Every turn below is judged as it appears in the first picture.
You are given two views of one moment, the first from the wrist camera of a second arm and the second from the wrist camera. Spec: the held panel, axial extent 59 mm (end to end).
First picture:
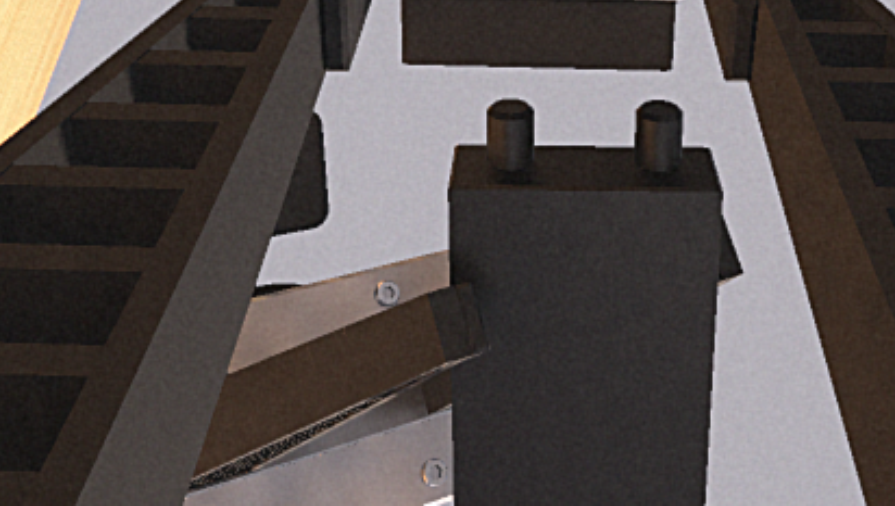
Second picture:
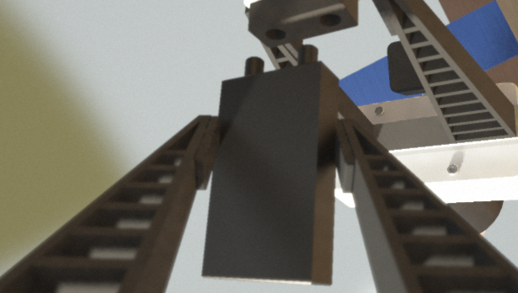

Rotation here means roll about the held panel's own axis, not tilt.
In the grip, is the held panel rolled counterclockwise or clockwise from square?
Clockwise
